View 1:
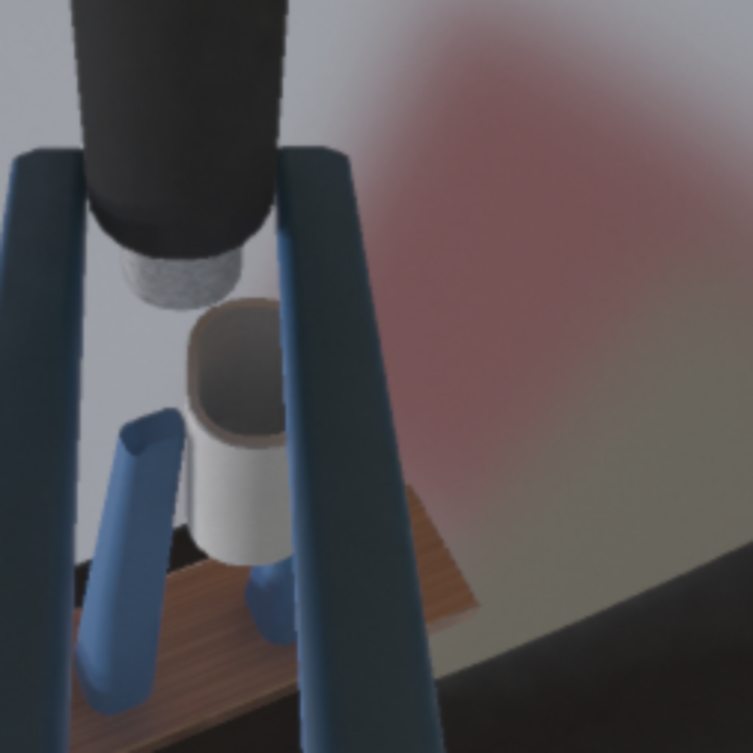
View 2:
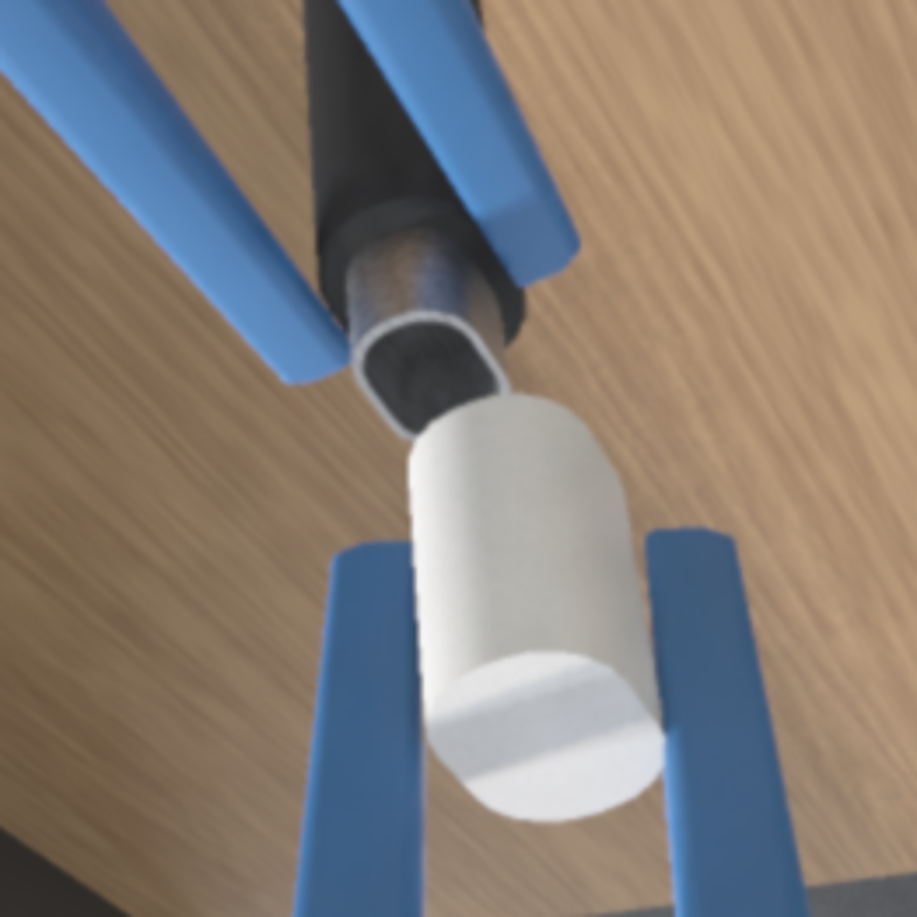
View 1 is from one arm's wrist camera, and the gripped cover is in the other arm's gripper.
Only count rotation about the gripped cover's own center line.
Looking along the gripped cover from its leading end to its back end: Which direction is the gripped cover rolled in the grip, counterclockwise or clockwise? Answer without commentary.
Clockwise
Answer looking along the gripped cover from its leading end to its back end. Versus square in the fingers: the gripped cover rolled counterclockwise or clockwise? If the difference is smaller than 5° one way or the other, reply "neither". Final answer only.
Clockwise
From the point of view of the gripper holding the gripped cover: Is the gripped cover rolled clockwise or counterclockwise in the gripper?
Counterclockwise
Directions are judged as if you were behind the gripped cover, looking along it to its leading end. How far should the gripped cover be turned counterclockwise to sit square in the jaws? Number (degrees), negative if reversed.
-24
